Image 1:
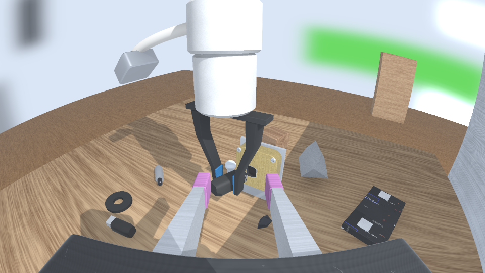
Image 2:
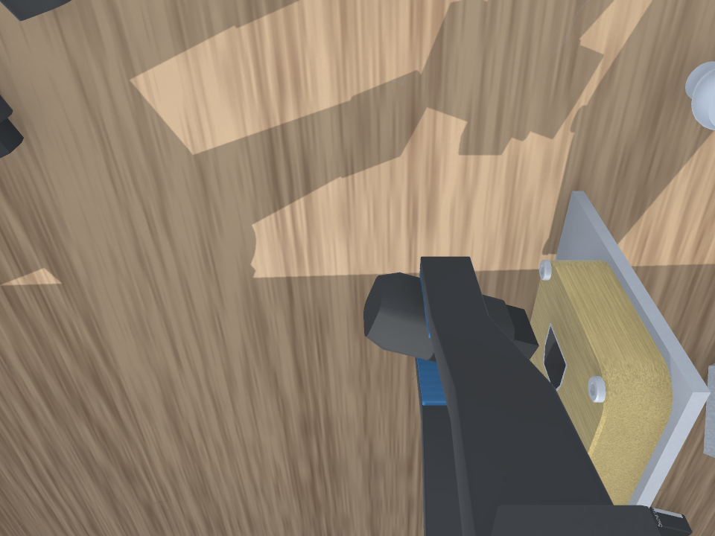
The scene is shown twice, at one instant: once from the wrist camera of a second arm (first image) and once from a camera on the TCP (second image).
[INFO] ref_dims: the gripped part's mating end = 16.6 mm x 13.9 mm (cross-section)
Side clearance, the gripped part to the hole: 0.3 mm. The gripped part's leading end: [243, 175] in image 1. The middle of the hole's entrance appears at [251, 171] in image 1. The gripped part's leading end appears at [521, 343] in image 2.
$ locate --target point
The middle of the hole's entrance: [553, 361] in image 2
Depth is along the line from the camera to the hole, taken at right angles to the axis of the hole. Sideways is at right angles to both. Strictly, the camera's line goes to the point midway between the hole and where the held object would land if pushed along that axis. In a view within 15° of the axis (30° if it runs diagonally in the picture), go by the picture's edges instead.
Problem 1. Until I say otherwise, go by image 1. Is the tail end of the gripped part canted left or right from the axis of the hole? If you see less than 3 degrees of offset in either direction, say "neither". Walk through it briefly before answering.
Tip at [243, 175]
30 mm back along its center line: [225, 183]
If it were straight, that would be at [231, 187]
The difference has a component of 6.7 px left
At about 0.8 px/mm, that's 6.7 / 0.8 = 8.4 mm
Its tail end leans asin(8.4 / 30) = 16° that way, so its tip points right
So: Left
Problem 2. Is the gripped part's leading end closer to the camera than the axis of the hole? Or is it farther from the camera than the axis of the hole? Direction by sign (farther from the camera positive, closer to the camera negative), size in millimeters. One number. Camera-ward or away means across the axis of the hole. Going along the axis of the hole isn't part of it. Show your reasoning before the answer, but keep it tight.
Image 1: tip at [243, 175], hole at [251, 171]
Image 2: tip at [521, 343], hole at [553, 361]
Let g be the gap along the axis, d the offset away from image 1's camera, and s the offset to the right in image 1
s ≈ -4.4 mm
In image 1 it looks 10.7 mm out along the axis: 0.69 g + 0.72 d + 0.01 s = 10.7
In image 2 it looks -5.4 mm across the axis (down is positive): -0.98 d + 0.2 s = -5.4
Solving: g = 10.8 mm, d = 4.6 mm
So: 4.6
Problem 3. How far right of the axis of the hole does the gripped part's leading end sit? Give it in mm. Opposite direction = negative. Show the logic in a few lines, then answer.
Tip at [243, 175], hole at [251, 171]
Gap along the axis ≈ 10.7 mm
Pushed straight in, it lands at [247, 171]
Its miss has a component of 3.2 px left
Scale that way ≈ 0.73 px/mm
Offset = 3.2 / 0.73 = 4.4 mm
So: -4.4
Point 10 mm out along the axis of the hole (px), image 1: [247, 175]
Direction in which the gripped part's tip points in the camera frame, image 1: [0.76, -0.26, 0.59]
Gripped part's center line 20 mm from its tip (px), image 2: [462, 328]
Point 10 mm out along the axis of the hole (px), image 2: [521, 361]
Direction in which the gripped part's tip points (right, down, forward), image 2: [0.95, 0.25, 0.21]
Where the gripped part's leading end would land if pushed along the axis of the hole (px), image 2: [555, 343]
